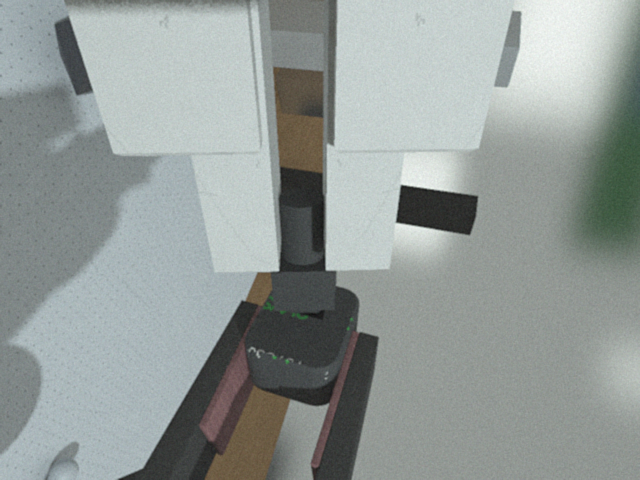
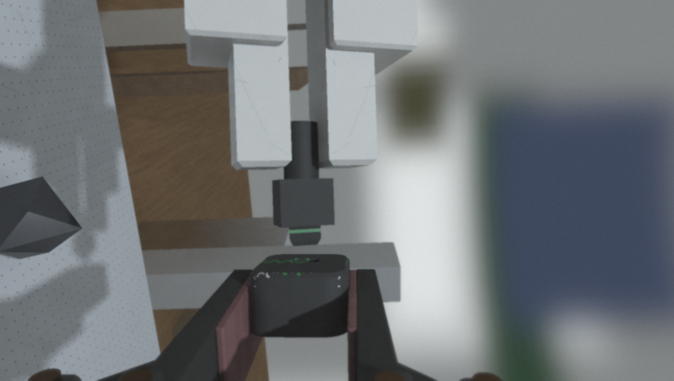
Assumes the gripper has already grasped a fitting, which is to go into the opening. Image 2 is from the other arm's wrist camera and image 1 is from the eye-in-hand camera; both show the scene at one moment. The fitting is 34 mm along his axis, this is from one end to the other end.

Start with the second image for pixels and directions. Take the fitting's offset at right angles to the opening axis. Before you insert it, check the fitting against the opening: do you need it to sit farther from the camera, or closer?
Farther

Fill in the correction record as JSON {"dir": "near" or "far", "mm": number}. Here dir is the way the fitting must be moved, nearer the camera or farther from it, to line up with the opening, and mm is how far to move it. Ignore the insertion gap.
{"dir": "far", "mm": 4.2}

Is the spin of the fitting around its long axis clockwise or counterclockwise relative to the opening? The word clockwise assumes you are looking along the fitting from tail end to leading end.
counterclockwise

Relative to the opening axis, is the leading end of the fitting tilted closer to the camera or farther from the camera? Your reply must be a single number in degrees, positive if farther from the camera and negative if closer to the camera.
-1.1

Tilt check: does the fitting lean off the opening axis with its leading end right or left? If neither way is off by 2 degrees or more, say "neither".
neither

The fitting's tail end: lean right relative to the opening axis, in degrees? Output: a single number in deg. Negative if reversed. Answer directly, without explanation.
-1.2
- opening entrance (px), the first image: (310, 308)
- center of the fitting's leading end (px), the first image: (304, 307)
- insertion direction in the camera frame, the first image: [-0.02, 0.77, 0.64]
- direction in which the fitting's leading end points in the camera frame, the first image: [0.00, 0.79, 0.62]
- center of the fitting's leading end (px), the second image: (303, 244)
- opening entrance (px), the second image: (305, 260)
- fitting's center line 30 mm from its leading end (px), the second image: (300, 138)
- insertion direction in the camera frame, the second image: [0.01, 1.00, 0.02]
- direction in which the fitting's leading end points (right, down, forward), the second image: [0.03, 1.00, 0.01]
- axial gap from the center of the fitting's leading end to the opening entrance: 5.2 mm
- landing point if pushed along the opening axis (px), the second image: (304, 262)
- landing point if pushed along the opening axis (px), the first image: (305, 319)

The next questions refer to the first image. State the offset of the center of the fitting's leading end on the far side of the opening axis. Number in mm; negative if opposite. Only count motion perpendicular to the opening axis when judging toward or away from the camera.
-4.0

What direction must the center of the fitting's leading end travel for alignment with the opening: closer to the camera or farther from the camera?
farther
